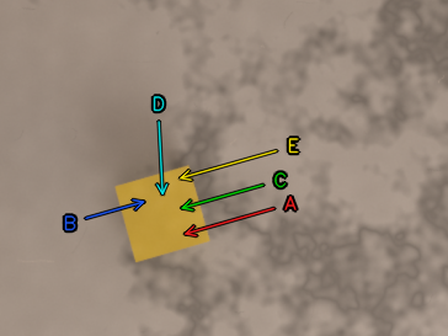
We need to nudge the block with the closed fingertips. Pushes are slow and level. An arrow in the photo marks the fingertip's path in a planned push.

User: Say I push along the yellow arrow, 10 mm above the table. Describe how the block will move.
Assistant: It slides, and turns counterclockwise by about 5° (seen from above).

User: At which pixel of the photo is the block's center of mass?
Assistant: (163, 213)

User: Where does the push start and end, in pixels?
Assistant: From (276, 150) to (180, 178)
